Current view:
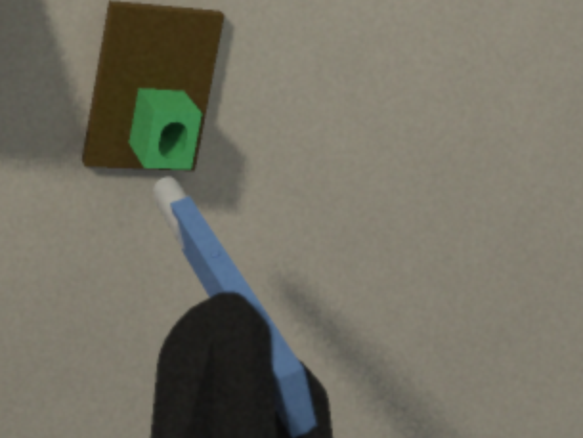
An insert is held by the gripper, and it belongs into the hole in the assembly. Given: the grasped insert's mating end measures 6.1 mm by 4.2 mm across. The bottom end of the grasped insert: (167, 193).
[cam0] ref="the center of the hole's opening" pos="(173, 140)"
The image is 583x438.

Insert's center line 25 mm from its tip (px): (217, 274)
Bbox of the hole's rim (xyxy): [158, 122, 187, 158]
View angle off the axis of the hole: 29 degrees
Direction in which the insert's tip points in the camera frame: [-0.33, -0.22, 0.92]
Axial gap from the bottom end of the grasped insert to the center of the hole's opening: 21.0 mm
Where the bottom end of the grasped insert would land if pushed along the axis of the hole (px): (134, 140)
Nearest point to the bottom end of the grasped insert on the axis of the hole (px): (210, 192)
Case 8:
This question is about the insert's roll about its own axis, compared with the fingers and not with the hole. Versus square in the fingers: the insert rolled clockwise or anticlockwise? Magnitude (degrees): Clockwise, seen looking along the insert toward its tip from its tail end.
24 degrees clockwise
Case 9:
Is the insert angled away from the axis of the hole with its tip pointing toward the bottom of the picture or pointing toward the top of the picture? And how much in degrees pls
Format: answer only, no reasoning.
0 degrees
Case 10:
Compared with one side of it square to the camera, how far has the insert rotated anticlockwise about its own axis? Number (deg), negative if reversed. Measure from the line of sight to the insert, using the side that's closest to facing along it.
-16
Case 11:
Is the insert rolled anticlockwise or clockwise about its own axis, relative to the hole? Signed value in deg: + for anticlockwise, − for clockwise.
23
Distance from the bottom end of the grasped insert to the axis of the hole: 7.1 mm
